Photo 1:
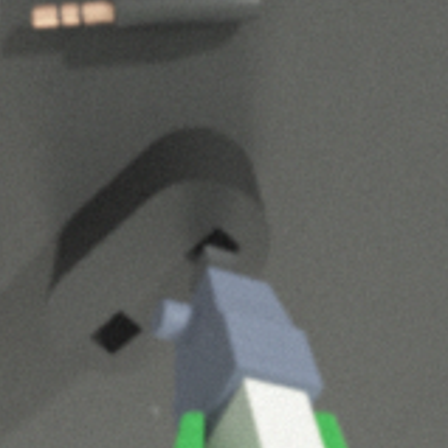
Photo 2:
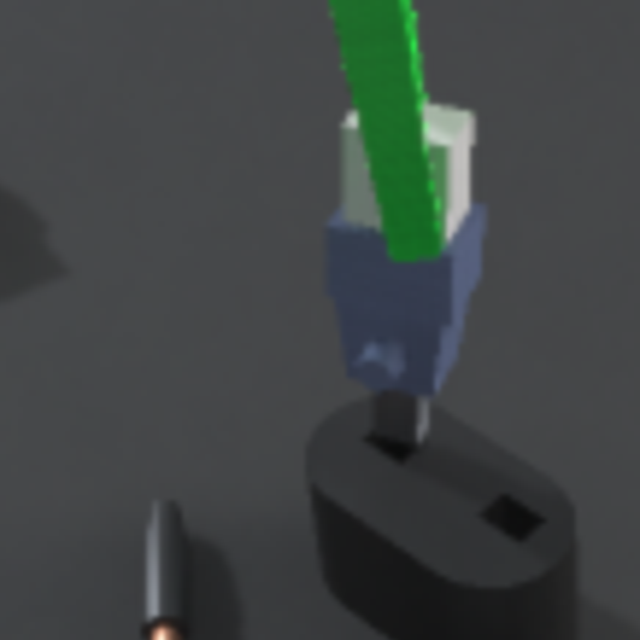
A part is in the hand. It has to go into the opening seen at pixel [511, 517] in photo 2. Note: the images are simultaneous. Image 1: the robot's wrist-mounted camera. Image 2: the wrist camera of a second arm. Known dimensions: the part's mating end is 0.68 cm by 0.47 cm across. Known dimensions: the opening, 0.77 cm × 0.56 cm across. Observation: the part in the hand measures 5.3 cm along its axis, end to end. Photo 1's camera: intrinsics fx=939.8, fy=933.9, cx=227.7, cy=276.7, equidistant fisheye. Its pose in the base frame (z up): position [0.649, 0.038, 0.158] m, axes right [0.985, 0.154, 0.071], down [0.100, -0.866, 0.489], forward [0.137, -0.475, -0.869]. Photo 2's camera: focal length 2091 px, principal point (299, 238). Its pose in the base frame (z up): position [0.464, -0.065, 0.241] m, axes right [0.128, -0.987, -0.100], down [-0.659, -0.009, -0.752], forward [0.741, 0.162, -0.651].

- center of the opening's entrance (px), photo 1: (116, 333)
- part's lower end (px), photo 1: (210, 265)
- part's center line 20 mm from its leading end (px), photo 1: (229, 342)
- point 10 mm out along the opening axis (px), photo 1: (114, 366)
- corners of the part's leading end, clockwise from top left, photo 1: (205, 244), (232, 252), (215, 285), (188, 277)
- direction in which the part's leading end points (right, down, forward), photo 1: [-0.15, -0.56, 0.81]
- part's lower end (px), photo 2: (400, 430)
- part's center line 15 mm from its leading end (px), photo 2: (402, 348)
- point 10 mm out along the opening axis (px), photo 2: (509, 468)
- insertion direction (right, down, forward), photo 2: [0.10, 0.75, 0.65]
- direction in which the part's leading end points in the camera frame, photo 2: [0.01, 0.81, 0.59]
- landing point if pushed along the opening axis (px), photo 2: (402, 442)
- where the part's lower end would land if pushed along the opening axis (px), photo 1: (209, 257)
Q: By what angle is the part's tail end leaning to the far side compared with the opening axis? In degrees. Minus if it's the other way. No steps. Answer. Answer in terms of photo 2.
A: 4.9
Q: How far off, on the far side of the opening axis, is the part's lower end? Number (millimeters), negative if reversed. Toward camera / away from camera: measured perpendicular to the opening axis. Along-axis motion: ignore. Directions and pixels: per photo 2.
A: 15.6
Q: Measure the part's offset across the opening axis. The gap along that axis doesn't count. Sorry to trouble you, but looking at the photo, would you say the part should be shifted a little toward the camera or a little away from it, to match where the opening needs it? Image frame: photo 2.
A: toward
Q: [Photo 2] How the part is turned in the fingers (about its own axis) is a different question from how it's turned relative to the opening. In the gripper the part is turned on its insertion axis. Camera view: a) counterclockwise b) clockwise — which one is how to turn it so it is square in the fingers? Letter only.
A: a
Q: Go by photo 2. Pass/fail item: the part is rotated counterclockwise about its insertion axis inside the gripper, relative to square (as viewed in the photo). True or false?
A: False
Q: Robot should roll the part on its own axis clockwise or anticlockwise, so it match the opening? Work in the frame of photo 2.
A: clockwise
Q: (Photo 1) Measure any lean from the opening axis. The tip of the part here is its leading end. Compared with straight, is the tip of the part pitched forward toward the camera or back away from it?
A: The tip is pitched forward toward the camera.
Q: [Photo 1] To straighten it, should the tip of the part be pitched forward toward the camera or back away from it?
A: The tip should be pitched back away from the camera.
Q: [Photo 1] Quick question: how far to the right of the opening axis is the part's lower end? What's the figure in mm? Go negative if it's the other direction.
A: 15.7
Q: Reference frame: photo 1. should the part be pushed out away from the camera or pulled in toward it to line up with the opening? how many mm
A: pushed out away from the camera, 14.2 mm
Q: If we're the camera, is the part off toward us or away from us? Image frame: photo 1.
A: toward us
